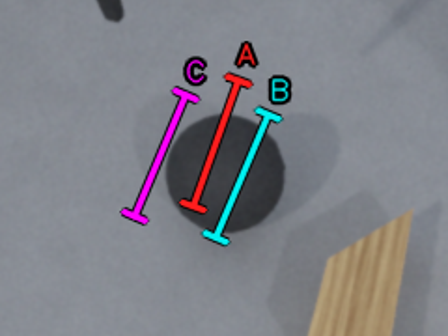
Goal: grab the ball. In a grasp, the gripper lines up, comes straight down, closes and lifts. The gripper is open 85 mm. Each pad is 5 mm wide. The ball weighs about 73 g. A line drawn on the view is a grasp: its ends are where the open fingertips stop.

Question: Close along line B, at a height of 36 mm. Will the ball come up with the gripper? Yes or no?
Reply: Yes
